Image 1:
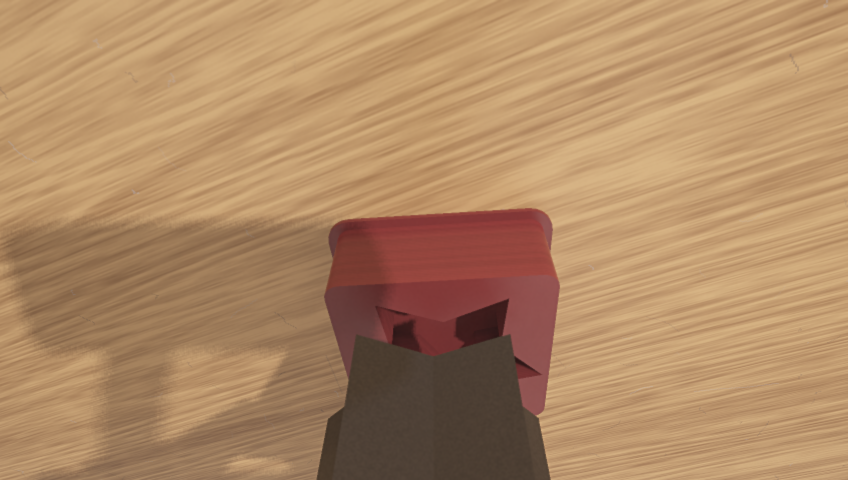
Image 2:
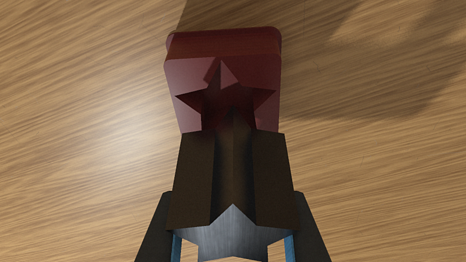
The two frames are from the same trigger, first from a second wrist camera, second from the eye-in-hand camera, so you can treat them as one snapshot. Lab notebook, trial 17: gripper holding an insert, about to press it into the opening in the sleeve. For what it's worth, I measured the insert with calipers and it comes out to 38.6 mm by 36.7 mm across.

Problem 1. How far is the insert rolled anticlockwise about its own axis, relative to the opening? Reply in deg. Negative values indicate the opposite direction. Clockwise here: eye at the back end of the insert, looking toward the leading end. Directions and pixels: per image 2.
-4

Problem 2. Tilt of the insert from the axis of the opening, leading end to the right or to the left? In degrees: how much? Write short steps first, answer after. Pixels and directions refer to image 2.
Leading end at [233, 144]
30 mm back along its center line: [232, 213]
If it were straight, that would be at [232, 212]
The difference has a component of 0.2 px to the right
At about 3.13 px/mm, that's 0.2 / 3.13 = 0.1 mm
Its back end leans asin(0.1 / 30) = 0° that way
So: 0°

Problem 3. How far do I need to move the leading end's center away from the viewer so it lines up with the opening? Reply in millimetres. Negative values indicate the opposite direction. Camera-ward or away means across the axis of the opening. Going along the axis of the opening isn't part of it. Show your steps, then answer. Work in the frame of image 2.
Image 2: leading end at [233, 144], opening at [226, 106]
Image 1: leading end at [433, 397], opening at [446, 360]
Let g be the gap along the axis, d the offset away from image 2's camera, and s the offset to the right in image 2
s ≈ 3.0 mm
In image 2 it looks 14.9 mm out along the axis: 0.62 g + 0.78 d - 0.02 s = 14.9
In image 1 it looks 6.3 mm out along the axis: 0.79 g - 0.61 d - 0.04 s = 6.3
Solving: g = 14.2 mm, d = 7.9 mm
So: -7.9
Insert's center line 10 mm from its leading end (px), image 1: [433, 452]
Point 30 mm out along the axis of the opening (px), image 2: [224, 161]
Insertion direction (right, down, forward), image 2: [0.01, -0.68, 0.73]
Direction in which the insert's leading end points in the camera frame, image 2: [0.00, -0.70, 0.71]
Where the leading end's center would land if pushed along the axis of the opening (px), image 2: [233, 120]
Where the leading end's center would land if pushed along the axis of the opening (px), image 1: [433, 335]
